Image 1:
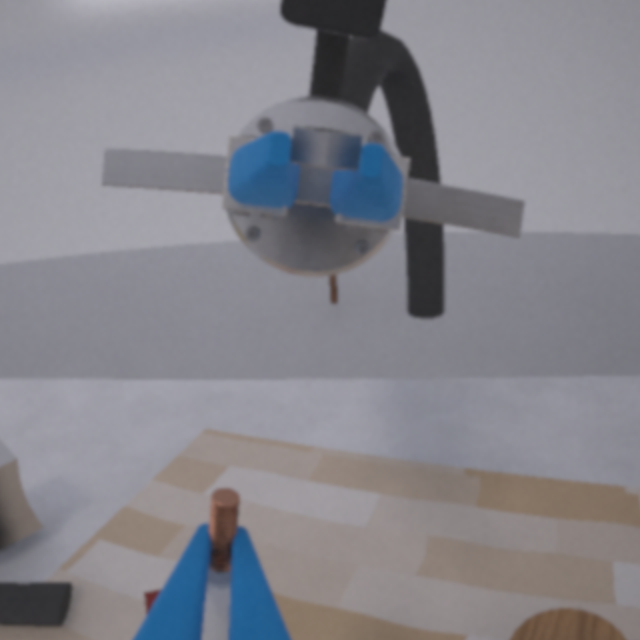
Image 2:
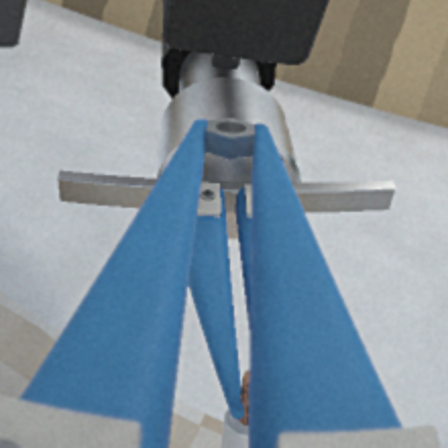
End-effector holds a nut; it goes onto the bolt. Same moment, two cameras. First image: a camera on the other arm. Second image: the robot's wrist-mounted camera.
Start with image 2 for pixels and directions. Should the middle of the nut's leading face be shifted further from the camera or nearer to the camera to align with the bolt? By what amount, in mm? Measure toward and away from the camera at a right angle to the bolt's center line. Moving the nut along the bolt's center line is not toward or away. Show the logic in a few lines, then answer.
Image 2: leading end at [229, 149], bolt at [254, 376]
Image 1: leading end at [323, 164], bolt at [225, 496]
Let g be the gap along the axis, d the offset away from image 2's camera, and s the offset to the right in image 2
s ≈ -10.8 mm
In image 2 it looks 45.3 mm out along the axis: 0.65 g + 0.76 d + 0.04 s = 45.3
In image 1 it looks 46.7 mm out along the axis: 0.77 g - 0.63 d + 0.1 s = 46.7
Solving: g = 65.5 mm, d = 4.2 mm
Answer: nearer, 4.2 mm
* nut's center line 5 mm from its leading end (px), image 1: [327, 130]
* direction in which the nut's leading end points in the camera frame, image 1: [-0.08, 0.88, 0.47]
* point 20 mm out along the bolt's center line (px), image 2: [261, 324]
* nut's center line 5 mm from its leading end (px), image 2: [231, 127]
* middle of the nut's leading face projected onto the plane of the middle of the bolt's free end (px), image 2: [213, 360]
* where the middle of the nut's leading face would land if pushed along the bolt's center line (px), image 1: [276, 519]
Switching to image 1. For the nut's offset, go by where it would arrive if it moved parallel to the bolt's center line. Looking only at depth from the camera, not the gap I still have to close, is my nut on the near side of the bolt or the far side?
It's on the near side.
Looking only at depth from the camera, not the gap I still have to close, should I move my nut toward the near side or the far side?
Toward the far side.
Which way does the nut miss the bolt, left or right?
right
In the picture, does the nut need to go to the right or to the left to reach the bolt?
It needs to go to the left.
